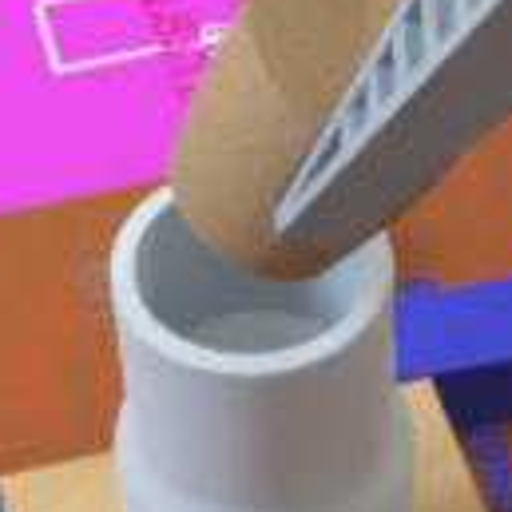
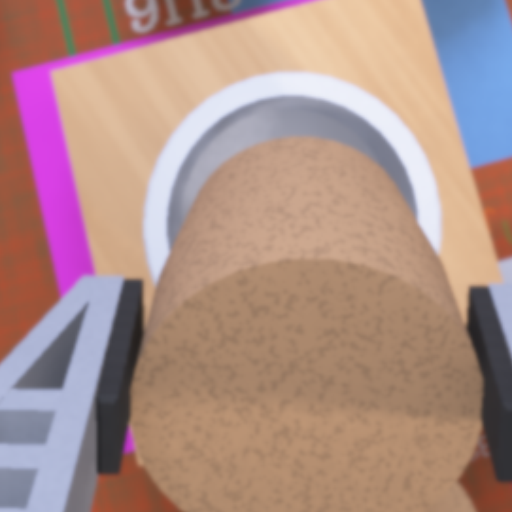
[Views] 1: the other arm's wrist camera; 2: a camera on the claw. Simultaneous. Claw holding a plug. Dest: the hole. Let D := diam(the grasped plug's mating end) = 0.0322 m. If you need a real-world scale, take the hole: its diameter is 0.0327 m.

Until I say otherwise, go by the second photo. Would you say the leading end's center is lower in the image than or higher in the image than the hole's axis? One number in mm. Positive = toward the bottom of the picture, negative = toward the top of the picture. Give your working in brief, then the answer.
Leading end at (298, 235), hole at (292, 222)
Gap along the axis ≈ 11.8 mm
Pushed straight in, it lands at (295, 231)
Its miss has a component of 9.3 px toward the bottom of the picture
Scale that way ≈ 8.04 px/mm
Offset = 9.3 / 8.04 = 1.2 mm
So: 1.2
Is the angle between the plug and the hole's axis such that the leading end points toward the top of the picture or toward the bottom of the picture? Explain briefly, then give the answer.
Leading end at (298, 235)
20 mm back along its center line: (304, 346)
If it were straight, that would be at (304, 243)
The difference has a component of 104.9 px toward the bottom of the picture
At about 10.16 px/mm, that's 104.9 / 10.16 = 10.3 mm
Its rear end leans asin(10.3 / 20) = 31° that way, so its leading end points toward the top of the picture
So: Up
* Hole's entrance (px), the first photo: (250, 262)
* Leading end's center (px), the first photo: (255, 201)
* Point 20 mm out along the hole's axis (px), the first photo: (243, 160)
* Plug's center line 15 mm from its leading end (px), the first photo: (310, 131)
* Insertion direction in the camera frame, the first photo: [0.11, 0.75, 0.66]
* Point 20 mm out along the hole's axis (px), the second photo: (297, 228)
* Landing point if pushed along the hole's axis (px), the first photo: (259, 259)
